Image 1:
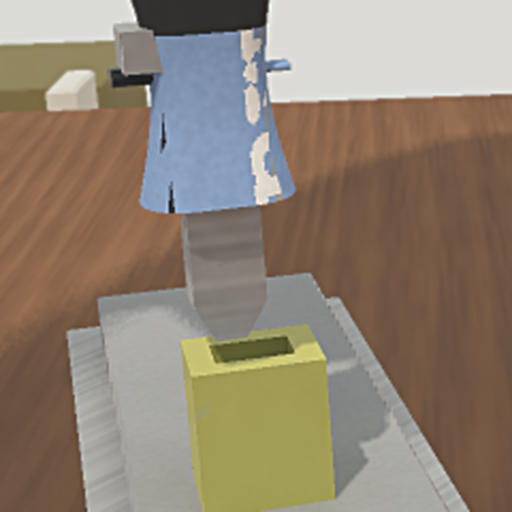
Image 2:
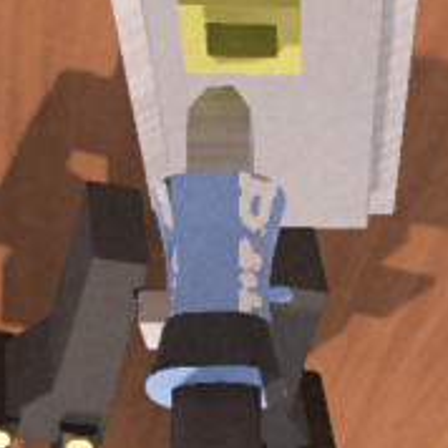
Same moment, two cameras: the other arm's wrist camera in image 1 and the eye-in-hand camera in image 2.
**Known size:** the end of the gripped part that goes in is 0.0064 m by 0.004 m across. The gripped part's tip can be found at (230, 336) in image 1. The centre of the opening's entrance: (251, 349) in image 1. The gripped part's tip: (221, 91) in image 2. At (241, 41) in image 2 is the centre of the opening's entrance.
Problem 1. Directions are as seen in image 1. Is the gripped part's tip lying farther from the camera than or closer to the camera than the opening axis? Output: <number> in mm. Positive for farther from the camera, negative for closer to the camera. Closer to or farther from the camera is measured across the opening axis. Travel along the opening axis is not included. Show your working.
Image 1: tip at (230, 336), opening at (251, 349)
Image 2: tip at (221, 91), opening at (241, 41)
Let g be the gap along the axis, d the offset away from image 1's camera, and s the offset to the right in image 1
s ≈ -1.8 mm
In image 1 it looks 1.3 mm out along the axis: 0.93 g + 0.36 d = 1.3
In image 2 it looks 5.0 mm out along the axis: 0.76 g - 0.65 d + 0.03 s = 5.0
Solving: g = 3.0 mm, d = -4.2 mm
Answer: -4.2
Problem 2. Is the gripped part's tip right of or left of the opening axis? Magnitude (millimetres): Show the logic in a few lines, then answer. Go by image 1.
Tip at (230, 336), opening at (251, 349)
Gap along the axis ≈ 3.0 mm
Pushed straight in, it lands at (233, 367)
Its miss has a component of 20.0 px left
Scale that way ≈ 11.14 px/mm
Offset = 20.0 / 11.14 = 1.8 mm
Answer: 1.8 mm left
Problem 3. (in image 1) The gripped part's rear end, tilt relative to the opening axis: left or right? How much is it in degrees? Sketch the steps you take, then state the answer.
Tip at (230, 336)
20 mm back along its center line: (211, 118)
If it were straight, that would be at (211, 118)
The difference has a component of 0.0 px left
At about 11.9 px/mm, that's 0.0 / 11.9 = 0.0 mm
Its rear end leans asin(0.0 / 20) = 0° that way
Answer: 0°
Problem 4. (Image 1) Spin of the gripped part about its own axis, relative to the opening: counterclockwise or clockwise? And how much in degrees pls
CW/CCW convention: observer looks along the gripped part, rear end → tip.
3° counterclockwise
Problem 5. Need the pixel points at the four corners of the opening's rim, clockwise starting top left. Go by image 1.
(208, 345), (286, 335), (295, 353), (215, 363)
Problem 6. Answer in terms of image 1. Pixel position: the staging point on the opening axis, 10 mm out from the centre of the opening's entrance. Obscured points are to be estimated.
(243, 246)
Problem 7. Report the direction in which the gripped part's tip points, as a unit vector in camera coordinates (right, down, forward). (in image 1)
[0.02, 0.95, 0.31]
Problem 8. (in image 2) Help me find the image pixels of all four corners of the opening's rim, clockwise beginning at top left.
(203, 22), (277, 24), (278, 58), (207, 56)
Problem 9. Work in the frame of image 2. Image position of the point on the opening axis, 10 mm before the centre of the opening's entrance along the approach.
(240, 123)
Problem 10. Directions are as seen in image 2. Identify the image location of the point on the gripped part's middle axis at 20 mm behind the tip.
(218, 259)
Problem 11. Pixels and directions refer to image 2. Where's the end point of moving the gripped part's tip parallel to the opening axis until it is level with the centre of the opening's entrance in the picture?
(222, 67)
